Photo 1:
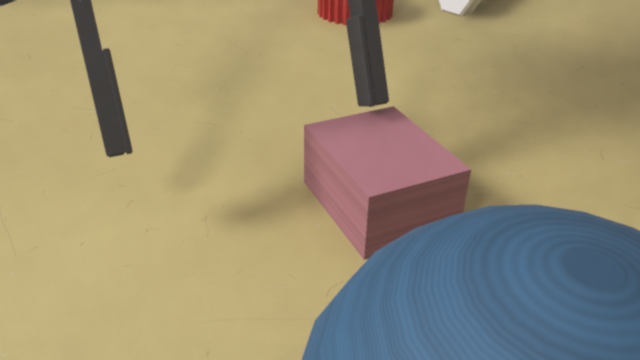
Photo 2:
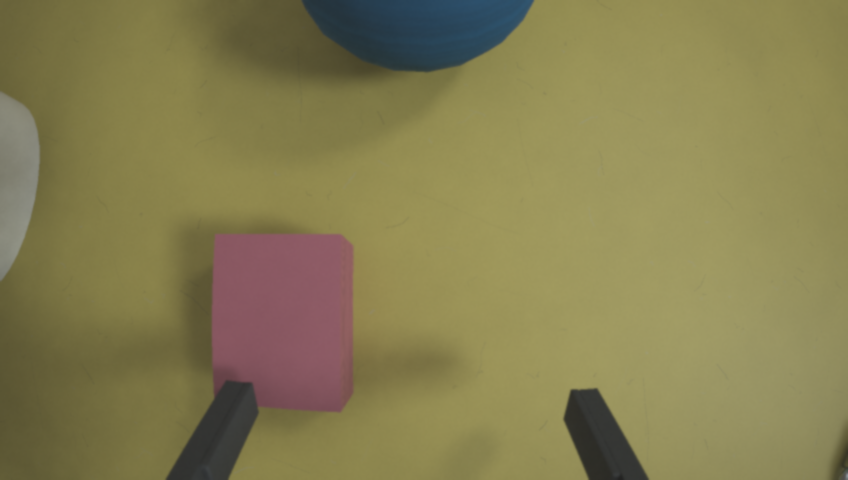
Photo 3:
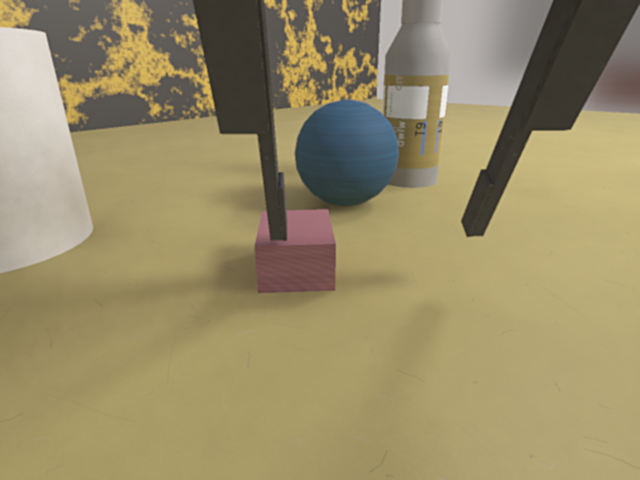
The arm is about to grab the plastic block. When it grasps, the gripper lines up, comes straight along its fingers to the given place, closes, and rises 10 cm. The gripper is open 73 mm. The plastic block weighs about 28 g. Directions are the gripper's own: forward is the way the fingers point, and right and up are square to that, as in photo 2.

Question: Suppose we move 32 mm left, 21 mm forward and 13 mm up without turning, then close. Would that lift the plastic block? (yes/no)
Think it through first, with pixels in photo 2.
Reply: Open fingertips: (171, 302) and (429, 316)
Their height above the table: 13 mm
Way in: clear.
The fingers overlap it by 13 mm from their tips.
Width at the pads: 32 mm
Once gripped, the pads press on it head-on.
Weight: about 28 g
Center of mass: (285, 320)
The pads can hold that.
Answer: yes

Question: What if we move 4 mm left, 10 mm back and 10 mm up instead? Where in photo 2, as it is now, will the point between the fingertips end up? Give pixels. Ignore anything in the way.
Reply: (392, 402)

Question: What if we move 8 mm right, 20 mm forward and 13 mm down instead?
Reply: (438, 399)
